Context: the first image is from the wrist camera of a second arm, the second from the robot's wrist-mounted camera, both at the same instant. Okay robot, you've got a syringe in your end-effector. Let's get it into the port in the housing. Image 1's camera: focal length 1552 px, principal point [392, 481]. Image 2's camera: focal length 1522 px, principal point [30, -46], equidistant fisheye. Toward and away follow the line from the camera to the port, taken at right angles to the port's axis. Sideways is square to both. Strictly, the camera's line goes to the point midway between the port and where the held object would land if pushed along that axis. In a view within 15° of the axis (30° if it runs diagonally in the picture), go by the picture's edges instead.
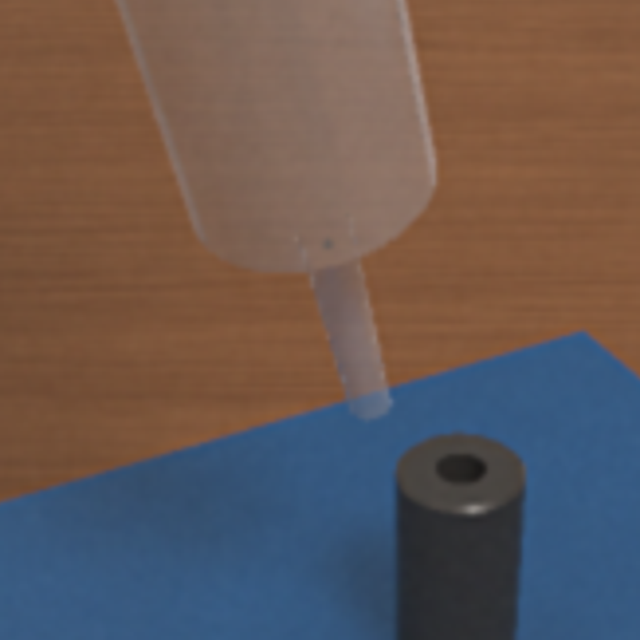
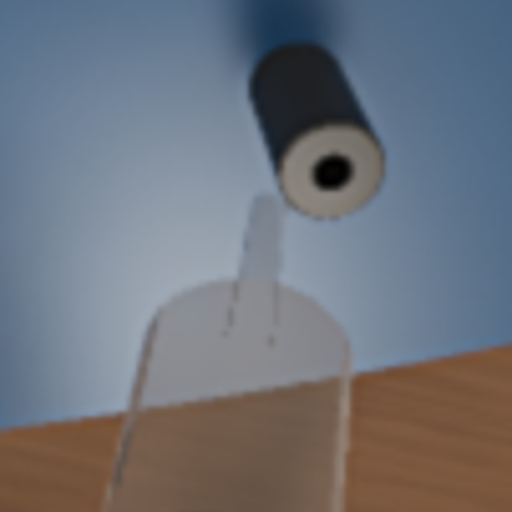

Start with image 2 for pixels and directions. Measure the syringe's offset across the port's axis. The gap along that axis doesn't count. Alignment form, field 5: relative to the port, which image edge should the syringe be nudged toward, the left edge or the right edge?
Right edge
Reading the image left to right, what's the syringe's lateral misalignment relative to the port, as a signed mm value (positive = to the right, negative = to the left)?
-7 mm
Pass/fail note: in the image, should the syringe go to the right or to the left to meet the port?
To the right
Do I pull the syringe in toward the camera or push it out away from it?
Push it out away from the camera, 3 mm.
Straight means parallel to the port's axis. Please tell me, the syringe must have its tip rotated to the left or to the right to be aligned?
To the left.
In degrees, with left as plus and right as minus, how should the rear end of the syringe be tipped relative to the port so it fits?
-15°
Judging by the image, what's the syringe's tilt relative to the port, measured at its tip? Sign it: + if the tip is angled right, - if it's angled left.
15°
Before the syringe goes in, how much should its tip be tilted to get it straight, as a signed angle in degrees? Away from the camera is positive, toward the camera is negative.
+2°
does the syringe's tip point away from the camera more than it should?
no
